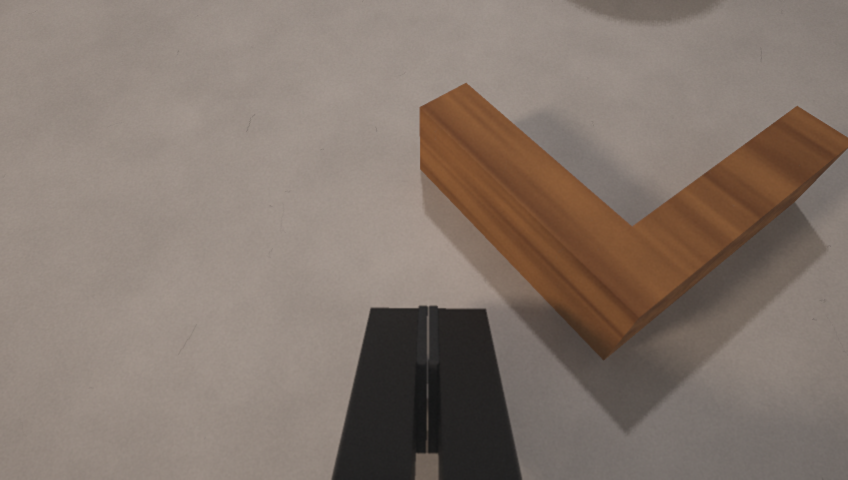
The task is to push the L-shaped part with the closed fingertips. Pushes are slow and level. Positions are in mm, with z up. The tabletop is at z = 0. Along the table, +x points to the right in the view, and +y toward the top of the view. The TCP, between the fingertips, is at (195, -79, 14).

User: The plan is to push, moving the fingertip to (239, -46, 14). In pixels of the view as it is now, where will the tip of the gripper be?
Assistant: (585, 232)

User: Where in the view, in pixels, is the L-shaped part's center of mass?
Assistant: (619, 212)

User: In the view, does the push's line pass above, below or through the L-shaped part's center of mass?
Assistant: Through it

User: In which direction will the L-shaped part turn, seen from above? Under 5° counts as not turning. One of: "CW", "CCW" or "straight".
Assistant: straight
